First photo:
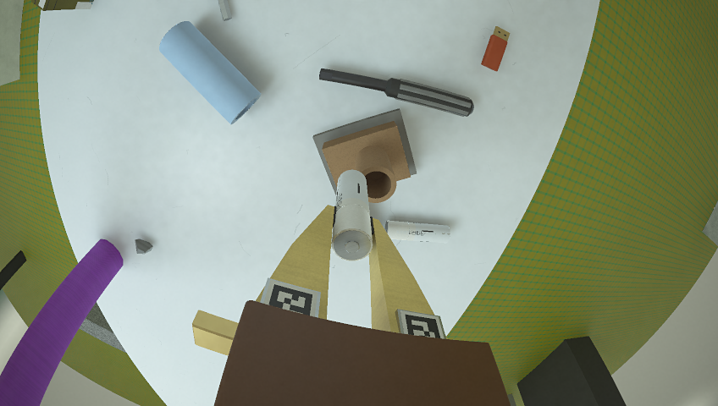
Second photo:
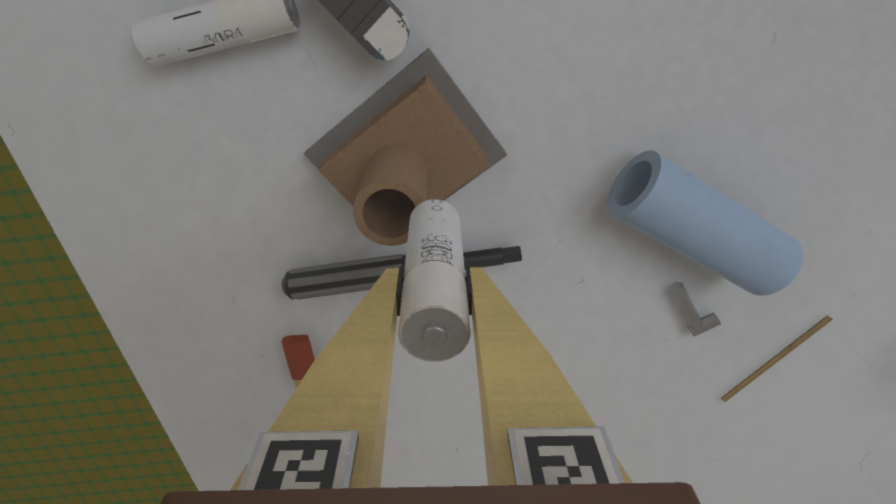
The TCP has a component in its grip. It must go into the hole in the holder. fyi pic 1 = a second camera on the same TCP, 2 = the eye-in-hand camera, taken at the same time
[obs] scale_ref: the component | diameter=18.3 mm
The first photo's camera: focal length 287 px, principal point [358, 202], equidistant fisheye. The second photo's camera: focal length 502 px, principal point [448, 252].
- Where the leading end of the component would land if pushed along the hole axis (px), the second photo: [434, 213]
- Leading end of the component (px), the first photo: [352, 182]

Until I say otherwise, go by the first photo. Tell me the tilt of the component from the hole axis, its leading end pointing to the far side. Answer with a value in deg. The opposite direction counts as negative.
0
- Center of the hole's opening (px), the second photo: [389, 214]

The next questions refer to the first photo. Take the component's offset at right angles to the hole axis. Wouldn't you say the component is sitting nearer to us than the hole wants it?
Yes

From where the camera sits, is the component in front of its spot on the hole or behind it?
in front

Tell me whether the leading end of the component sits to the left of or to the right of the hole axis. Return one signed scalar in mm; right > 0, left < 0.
-16

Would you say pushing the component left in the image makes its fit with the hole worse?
Yes
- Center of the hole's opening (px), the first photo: [376, 185]
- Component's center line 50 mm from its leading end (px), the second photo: [434, 300]
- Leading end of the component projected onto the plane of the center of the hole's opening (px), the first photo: [352, 177]
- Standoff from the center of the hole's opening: 8 mm
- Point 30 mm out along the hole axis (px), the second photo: [382, 252]
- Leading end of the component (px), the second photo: [434, 222]
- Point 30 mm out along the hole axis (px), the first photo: [380, 207]
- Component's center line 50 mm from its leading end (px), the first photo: [352, 226]

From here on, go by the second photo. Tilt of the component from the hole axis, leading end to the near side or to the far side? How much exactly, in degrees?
0 degrees
